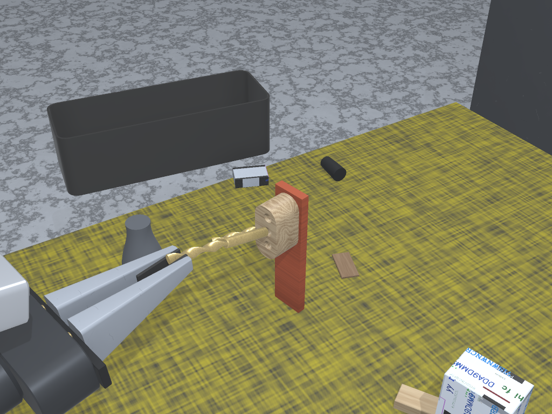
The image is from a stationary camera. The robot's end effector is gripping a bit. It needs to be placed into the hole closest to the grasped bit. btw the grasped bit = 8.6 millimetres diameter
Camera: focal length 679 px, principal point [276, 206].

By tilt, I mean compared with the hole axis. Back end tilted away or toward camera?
toward

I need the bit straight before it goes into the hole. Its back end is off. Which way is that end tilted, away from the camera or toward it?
Toward the camera.

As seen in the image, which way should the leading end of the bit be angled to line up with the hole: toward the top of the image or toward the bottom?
top

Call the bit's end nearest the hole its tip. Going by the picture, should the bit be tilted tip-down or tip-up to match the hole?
tip-up

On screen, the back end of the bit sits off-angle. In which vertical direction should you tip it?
Down

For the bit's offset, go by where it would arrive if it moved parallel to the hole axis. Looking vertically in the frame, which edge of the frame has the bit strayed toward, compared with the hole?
The top edge

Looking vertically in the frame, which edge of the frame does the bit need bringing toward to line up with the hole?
The bottom edge
